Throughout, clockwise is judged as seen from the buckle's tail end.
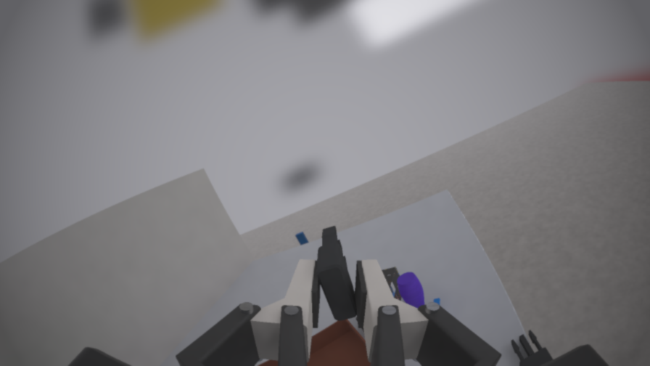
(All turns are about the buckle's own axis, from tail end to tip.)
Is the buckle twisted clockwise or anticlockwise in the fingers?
anticlockwise
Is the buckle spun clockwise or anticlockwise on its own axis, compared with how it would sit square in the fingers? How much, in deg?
anticlockwise, 17 degrees
